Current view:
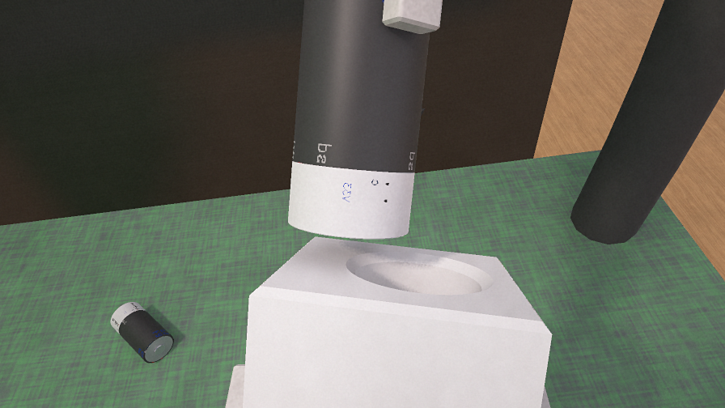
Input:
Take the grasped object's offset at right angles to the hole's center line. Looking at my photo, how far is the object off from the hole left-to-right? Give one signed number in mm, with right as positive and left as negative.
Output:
-15.7 mm
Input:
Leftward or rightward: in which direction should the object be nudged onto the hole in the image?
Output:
Rightward
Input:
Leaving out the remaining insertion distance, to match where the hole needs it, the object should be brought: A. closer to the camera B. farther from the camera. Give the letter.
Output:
A
